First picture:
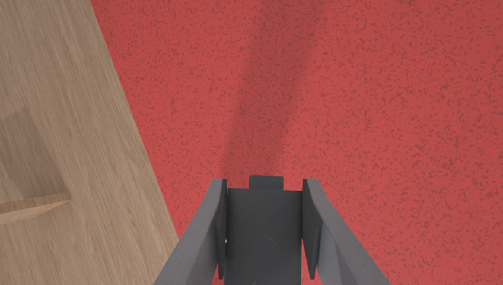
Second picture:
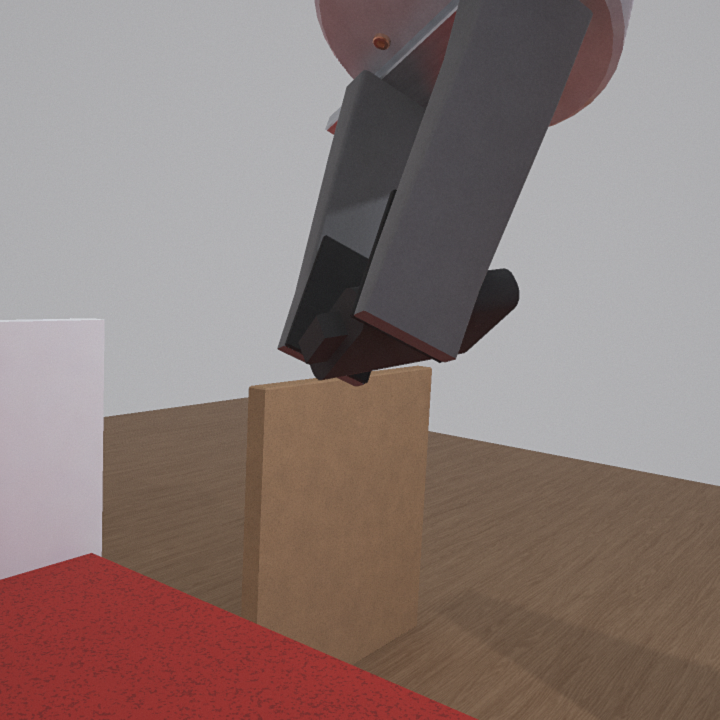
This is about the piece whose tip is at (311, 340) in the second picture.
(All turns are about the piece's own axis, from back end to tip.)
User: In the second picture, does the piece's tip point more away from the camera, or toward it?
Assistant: toward

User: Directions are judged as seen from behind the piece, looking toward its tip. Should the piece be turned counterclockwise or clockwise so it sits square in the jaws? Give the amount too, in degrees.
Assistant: counterclockwise, 17°

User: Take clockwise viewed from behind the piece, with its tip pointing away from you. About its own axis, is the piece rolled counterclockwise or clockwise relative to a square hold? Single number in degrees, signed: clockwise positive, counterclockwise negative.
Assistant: 17

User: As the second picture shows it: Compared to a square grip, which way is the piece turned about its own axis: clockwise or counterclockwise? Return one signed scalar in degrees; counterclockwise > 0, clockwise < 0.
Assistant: 17
